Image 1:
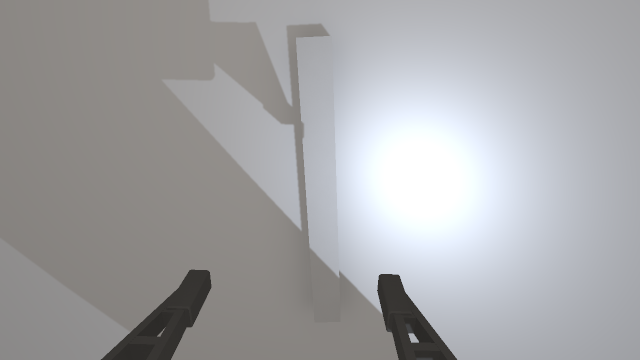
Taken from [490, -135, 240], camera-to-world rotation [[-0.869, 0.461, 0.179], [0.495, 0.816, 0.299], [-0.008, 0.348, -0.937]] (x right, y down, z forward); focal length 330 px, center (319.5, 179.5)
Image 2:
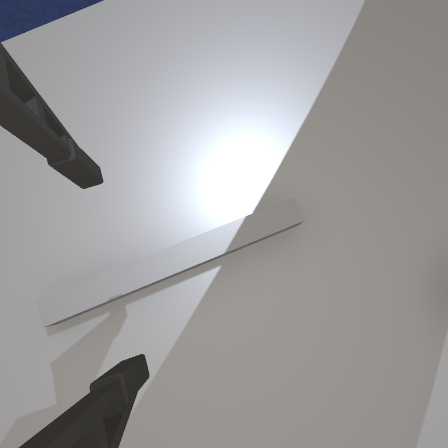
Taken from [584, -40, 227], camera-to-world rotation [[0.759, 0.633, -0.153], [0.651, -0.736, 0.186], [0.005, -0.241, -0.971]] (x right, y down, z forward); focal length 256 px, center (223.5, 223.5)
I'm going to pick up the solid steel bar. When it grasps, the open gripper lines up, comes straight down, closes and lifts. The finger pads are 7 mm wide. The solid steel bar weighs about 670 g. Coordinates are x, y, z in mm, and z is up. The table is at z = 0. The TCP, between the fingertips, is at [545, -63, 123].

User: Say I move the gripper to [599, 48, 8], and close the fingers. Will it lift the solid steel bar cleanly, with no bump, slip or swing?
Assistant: No
